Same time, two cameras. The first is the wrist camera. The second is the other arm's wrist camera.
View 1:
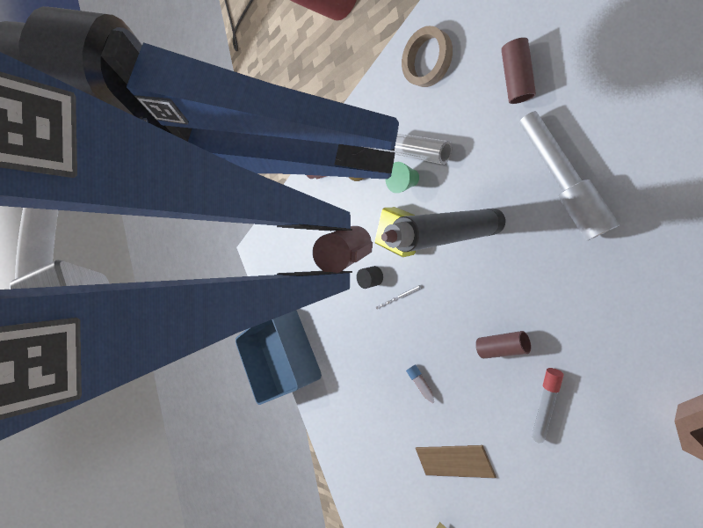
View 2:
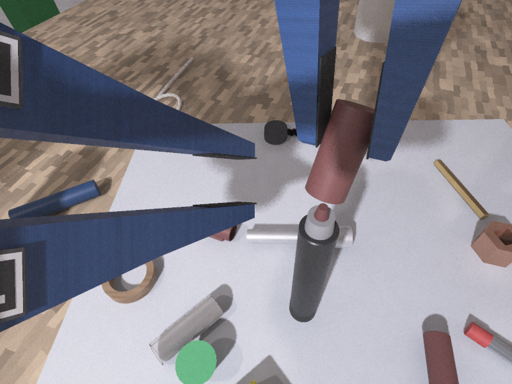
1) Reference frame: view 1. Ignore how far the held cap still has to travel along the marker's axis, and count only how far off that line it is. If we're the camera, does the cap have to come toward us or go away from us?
toward us
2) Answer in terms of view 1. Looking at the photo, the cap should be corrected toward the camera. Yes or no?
Yes
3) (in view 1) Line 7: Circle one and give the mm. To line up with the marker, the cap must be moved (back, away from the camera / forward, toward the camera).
Forward, toward the camera, 6 mm
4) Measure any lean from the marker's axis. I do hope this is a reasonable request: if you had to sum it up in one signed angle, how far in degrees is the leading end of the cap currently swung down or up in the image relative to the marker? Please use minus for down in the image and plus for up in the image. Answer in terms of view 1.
+5°
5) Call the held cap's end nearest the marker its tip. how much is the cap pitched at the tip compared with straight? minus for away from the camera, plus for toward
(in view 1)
-27°
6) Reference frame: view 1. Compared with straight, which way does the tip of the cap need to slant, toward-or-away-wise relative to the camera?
Toward the camera
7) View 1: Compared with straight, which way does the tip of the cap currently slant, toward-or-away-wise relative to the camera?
Away from the camera
